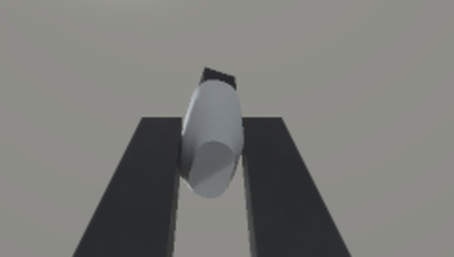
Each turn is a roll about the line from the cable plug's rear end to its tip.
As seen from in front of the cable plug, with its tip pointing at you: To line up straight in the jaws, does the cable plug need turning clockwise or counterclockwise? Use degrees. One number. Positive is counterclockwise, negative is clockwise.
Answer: -18
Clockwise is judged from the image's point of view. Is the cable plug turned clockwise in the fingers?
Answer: Yes
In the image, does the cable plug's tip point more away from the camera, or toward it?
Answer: Away
